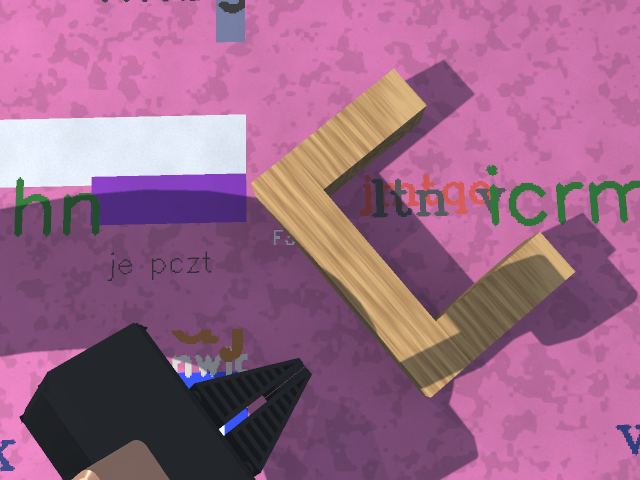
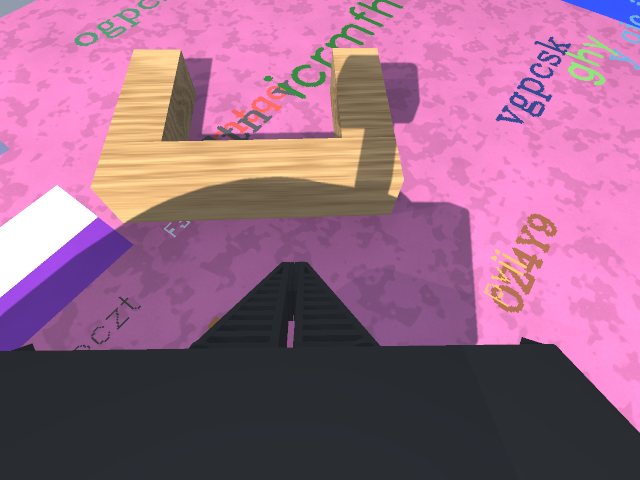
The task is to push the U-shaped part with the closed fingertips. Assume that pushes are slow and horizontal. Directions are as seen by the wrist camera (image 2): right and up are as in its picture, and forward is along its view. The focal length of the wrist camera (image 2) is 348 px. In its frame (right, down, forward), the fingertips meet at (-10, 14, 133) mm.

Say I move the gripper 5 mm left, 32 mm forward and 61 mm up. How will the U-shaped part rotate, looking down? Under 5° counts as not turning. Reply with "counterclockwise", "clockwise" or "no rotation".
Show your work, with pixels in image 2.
The push goes from (294, 276) to (288, 139).
In image 2, it goes mostly up.
The center of mass is at (257, 144). Projected to the push's height, it's at (256, 137).
The push's line passes right of the center of mass.
Pushing up, right of the center of mass, turns it counterclockwise.
Answer: counterclockwise
